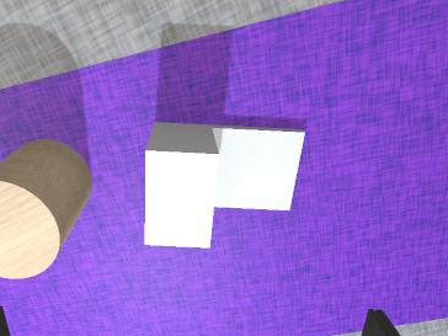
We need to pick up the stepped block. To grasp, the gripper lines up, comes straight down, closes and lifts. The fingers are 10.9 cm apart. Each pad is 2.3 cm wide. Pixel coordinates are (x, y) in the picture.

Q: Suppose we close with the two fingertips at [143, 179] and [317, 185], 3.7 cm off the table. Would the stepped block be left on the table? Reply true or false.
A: false
